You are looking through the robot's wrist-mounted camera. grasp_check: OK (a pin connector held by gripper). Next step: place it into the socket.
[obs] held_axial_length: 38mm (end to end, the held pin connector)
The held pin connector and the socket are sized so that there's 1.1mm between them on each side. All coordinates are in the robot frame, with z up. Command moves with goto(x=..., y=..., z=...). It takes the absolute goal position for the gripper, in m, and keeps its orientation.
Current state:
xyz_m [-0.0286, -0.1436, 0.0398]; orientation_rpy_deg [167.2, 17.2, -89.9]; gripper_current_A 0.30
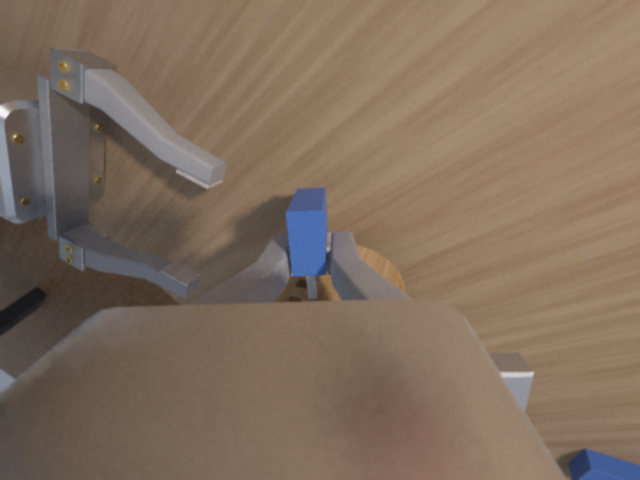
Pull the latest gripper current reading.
0.30 A
